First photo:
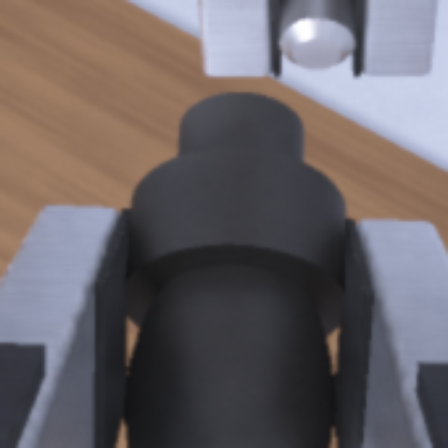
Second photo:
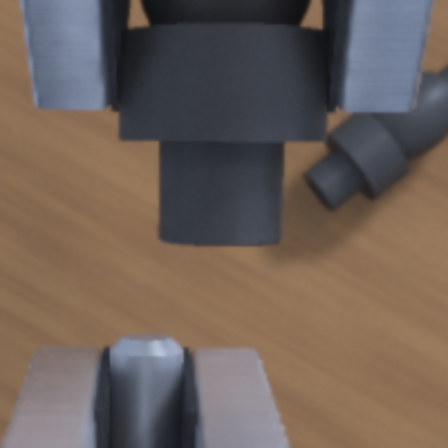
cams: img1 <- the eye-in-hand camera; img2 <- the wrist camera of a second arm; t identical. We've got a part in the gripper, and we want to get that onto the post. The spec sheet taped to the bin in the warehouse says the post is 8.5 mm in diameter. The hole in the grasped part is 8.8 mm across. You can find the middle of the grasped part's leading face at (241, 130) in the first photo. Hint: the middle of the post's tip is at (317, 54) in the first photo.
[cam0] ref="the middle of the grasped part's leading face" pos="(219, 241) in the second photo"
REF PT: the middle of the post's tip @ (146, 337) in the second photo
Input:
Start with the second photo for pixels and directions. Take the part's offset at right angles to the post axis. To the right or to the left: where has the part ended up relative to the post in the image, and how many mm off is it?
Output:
To the right, 8 mm
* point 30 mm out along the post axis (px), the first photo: (314, 277)
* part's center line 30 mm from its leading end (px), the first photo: (231, 370)
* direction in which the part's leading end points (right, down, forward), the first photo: [0.04, -0.85, 0.52]
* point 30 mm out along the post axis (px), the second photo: (149, 65)
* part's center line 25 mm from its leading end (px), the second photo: (225, 9)
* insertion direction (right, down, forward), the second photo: [-0.01, 0.98, 0.22]
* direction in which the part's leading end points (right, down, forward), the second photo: [-0.01, 0.98, 0.21]
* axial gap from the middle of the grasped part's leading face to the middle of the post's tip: 11 mm
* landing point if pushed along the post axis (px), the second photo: (217, 337)
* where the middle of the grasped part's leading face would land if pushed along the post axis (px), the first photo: (245, 53)
